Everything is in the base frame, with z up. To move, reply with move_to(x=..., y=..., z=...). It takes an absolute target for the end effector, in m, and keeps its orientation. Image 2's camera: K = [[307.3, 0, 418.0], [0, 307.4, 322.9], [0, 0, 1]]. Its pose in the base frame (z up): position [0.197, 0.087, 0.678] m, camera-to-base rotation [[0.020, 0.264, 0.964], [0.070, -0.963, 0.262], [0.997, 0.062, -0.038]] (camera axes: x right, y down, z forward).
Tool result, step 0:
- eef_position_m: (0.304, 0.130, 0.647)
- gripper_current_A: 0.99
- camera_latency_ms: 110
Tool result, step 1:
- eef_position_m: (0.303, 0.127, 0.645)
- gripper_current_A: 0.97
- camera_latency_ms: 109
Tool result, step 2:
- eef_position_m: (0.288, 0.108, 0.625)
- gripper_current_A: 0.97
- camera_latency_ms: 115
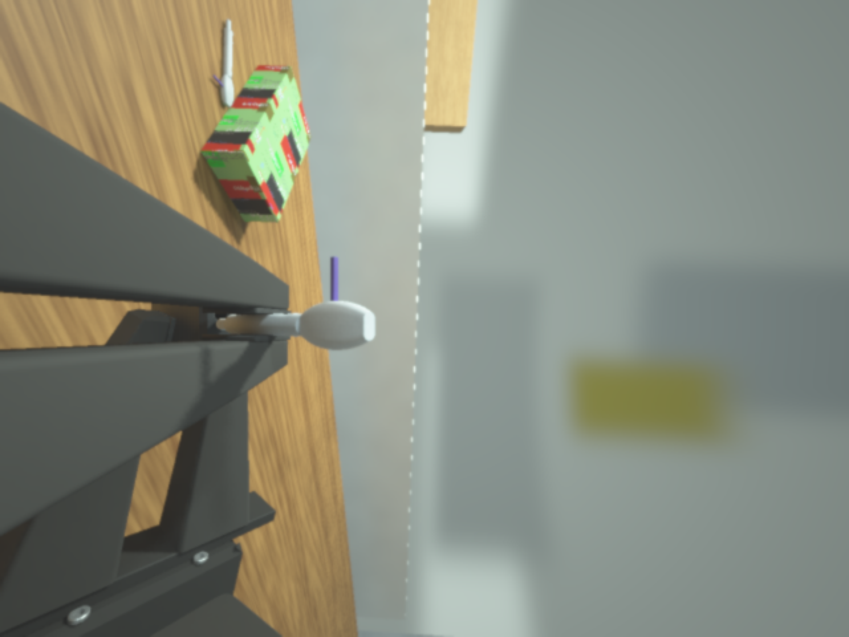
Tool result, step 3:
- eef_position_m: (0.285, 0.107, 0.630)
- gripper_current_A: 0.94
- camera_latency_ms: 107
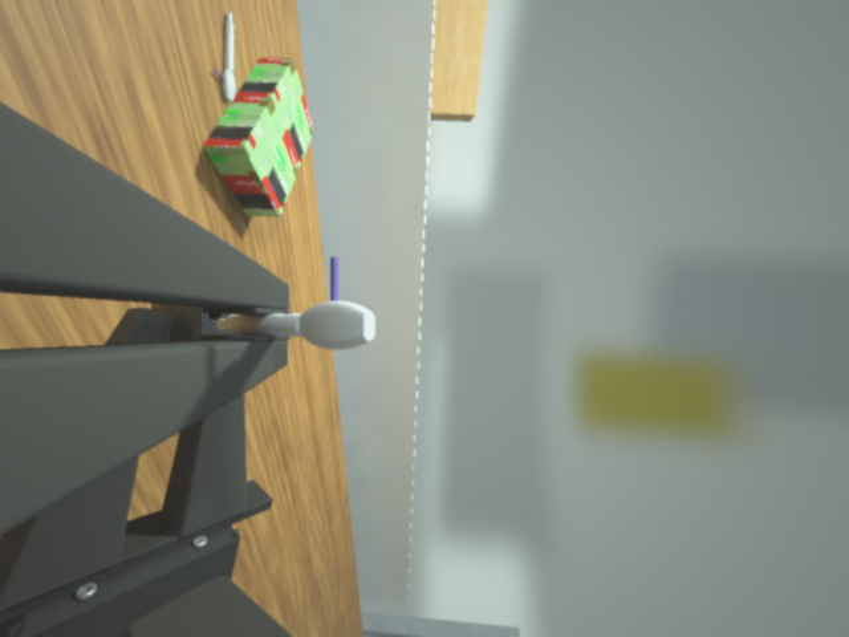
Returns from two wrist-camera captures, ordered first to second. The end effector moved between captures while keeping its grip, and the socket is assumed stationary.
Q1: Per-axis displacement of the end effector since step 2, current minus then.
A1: (-0.003, -0.001, 0.005)
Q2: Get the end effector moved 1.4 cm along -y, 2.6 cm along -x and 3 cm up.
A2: move_to(x=0.259, y=0.093, z=0.660)
